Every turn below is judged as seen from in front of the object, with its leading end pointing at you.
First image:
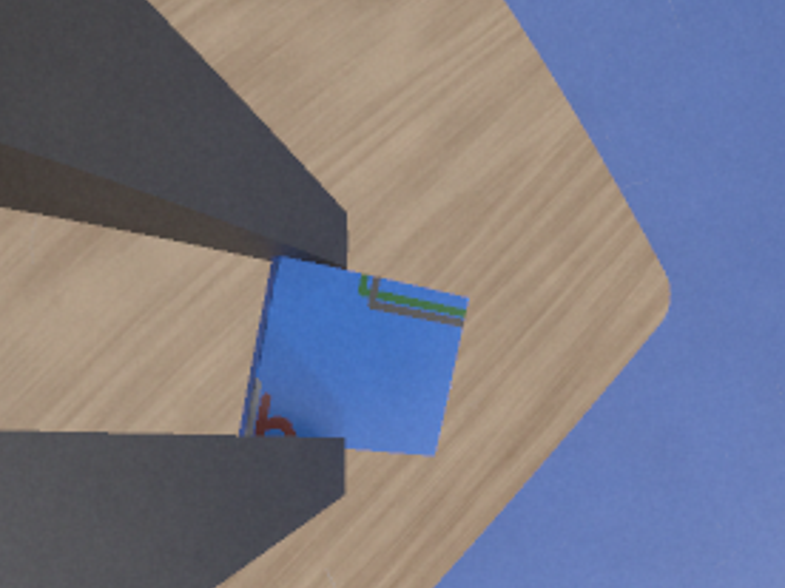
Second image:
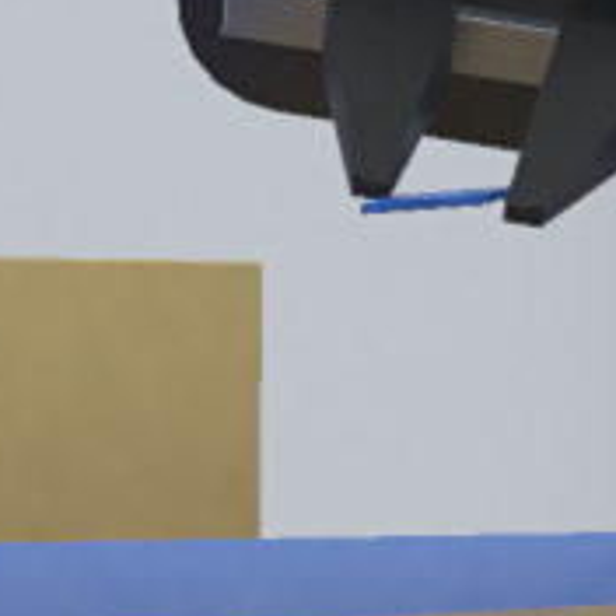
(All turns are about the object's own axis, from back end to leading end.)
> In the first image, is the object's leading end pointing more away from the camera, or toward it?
Away

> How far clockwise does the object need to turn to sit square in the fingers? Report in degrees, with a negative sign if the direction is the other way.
14
